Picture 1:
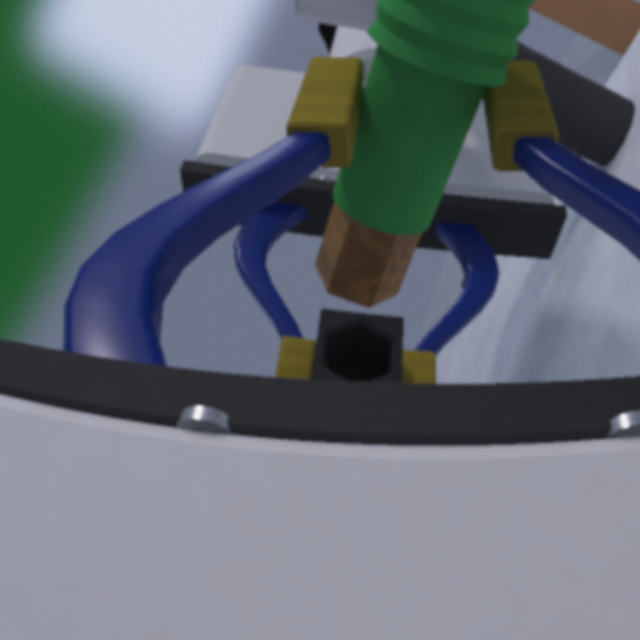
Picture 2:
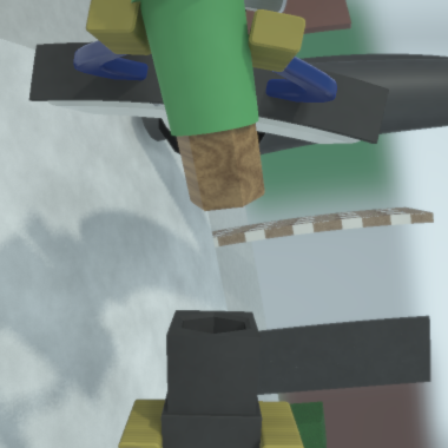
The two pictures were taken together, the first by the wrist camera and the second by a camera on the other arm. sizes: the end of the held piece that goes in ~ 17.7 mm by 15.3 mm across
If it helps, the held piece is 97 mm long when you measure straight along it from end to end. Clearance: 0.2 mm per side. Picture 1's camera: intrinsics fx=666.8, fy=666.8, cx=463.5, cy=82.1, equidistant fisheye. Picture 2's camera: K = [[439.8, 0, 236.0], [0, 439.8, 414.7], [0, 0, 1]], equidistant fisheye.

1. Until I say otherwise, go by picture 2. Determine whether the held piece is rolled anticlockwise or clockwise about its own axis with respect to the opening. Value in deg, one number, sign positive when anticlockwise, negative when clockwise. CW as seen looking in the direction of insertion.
+21
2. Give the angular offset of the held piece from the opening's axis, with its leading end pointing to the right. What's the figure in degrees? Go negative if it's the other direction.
+11
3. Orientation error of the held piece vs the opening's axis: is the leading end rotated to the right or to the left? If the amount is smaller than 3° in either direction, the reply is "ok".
Right
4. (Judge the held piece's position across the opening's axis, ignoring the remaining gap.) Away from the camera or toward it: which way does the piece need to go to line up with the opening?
toward
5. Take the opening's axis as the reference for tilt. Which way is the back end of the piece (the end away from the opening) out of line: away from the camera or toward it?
Toward it
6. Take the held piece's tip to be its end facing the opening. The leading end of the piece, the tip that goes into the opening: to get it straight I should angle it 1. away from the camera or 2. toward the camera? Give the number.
2
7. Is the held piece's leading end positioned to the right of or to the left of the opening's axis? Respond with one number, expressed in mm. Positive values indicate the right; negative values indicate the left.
+2.3
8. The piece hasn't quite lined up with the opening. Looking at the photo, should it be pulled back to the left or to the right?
It should be pulled back to the left.
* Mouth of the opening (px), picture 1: (359, 352)
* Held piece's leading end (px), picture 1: (355, 282)
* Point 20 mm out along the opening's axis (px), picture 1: (364, 303)
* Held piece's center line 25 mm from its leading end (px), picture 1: (393, 175)
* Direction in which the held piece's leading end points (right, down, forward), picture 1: [-0.34, 0.91, 0.23]
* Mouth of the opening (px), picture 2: (213, 321)
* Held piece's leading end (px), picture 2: (227, 198)
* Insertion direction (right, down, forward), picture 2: [-0.04, 0.89, 0.46]
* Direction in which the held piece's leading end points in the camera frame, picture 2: [0.14, 0.68, 0.71]
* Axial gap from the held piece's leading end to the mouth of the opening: 30.0 mm
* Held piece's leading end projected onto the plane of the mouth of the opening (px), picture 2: (223, 319)
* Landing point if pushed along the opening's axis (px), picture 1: (348, 359)
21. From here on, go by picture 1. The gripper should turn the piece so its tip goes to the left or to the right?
So the tip goes to the right.
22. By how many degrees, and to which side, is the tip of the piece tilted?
11° to the left
